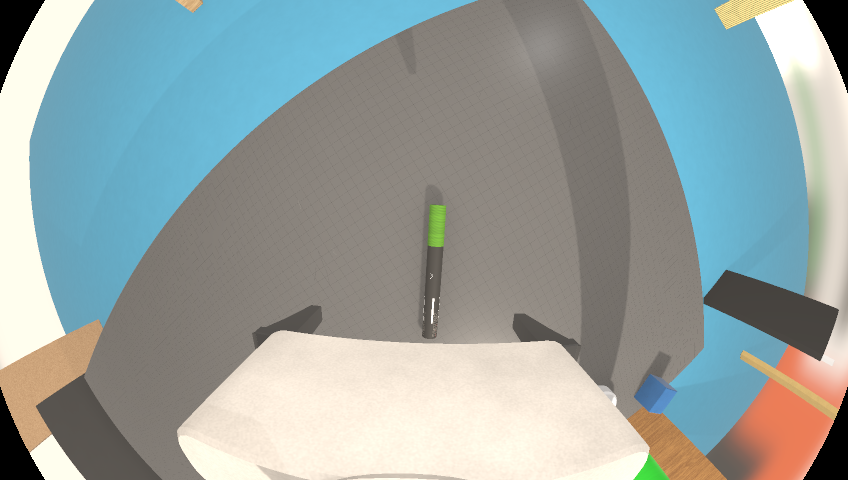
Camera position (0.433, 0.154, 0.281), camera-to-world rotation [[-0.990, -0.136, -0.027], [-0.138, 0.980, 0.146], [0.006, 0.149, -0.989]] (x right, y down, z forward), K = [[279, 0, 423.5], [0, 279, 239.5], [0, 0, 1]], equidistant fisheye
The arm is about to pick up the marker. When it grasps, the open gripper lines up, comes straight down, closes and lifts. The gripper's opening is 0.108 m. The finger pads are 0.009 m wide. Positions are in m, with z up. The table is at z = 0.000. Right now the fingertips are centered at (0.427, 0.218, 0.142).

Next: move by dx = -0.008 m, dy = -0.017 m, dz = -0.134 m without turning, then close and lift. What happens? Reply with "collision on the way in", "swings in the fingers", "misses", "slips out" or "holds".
holds

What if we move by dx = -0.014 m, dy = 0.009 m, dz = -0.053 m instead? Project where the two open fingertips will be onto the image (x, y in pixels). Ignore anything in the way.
(362, 299) and (506, 303)

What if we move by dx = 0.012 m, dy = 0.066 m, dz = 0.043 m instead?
(282, 440) and (479, 457)

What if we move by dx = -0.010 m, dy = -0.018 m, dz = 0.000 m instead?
(339, 287) and (536, 292)

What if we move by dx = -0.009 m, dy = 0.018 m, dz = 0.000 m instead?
(335, 343) and (519, 348)
